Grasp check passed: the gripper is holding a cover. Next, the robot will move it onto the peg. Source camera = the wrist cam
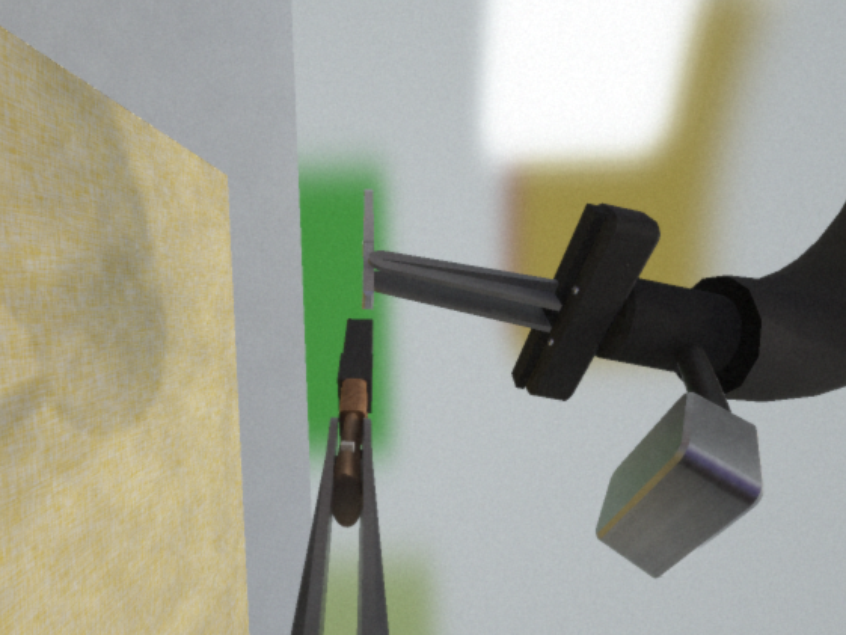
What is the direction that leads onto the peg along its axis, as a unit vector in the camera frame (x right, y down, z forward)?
[-0.05, -0.53, 0.84]
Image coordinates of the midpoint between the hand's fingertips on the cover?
(350, 428)
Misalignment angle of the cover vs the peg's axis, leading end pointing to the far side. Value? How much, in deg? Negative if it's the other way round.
-3
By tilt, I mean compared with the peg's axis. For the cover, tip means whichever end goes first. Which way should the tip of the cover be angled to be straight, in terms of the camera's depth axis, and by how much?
Away from the camera, 3°
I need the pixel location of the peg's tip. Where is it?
(368, 301)
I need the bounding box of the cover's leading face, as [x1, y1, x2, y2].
[347, 318, 373, 347]
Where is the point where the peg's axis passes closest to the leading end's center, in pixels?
(367, 332)
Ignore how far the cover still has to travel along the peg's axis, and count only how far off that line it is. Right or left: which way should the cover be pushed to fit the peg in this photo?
It should be pushed to the right.
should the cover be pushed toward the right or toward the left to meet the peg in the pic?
toward the right
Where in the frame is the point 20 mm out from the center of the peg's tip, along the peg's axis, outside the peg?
(367, 324)
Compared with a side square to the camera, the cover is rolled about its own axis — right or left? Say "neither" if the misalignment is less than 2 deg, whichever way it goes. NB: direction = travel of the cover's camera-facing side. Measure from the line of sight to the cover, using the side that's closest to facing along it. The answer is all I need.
Left
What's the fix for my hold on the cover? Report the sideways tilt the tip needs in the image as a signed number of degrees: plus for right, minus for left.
-2°
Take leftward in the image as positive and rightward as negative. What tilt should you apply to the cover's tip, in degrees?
2°
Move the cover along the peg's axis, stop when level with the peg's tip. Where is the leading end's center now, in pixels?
(361, 302)
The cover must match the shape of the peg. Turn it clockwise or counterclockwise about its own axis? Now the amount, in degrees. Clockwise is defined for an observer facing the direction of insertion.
2 deg clockwise
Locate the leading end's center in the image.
(360, 333)
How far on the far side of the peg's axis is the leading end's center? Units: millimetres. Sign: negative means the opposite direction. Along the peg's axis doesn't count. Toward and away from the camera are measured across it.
0.6
